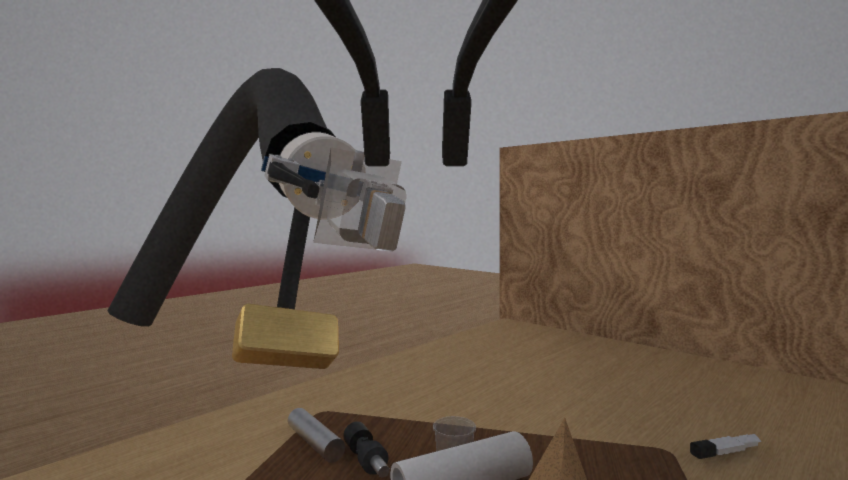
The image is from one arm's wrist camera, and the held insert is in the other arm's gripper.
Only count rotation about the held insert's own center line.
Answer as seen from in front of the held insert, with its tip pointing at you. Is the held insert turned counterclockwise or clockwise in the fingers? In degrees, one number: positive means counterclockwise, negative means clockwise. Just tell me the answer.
4.9

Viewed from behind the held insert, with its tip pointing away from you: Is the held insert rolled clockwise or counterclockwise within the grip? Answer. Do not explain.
Clockwise
